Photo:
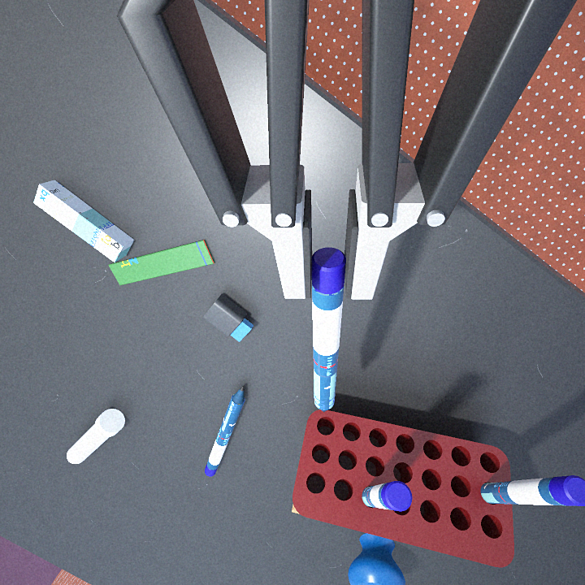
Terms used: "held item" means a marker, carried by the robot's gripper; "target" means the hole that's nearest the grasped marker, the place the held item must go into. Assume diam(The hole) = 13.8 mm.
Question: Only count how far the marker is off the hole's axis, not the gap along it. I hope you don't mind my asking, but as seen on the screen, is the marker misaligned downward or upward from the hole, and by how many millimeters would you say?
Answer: Upward, 1.2 mm
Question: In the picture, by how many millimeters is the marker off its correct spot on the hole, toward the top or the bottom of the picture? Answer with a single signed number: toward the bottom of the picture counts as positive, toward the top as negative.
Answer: -1.2 mm
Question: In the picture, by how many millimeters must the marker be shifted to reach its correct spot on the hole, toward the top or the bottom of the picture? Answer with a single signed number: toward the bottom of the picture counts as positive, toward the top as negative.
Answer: +1.2 mm
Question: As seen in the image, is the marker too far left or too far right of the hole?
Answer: Too far left
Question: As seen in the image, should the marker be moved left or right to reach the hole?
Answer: Right
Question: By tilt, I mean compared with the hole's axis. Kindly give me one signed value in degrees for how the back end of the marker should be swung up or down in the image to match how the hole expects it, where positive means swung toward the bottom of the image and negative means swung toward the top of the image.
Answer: +10°
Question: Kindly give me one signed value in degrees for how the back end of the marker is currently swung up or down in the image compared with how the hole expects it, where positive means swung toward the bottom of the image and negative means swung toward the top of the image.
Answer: -10°
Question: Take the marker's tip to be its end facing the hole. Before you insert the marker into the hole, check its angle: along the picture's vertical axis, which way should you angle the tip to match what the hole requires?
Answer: Up
